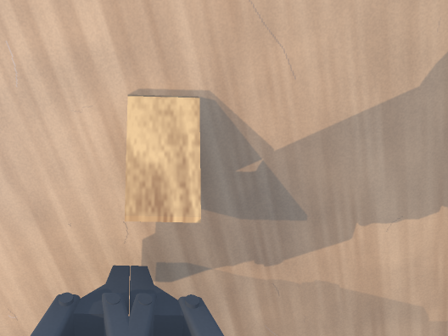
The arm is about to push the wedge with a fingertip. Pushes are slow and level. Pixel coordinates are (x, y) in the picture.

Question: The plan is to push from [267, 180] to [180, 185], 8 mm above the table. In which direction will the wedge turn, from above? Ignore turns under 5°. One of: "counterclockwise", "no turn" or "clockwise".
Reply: clockwise
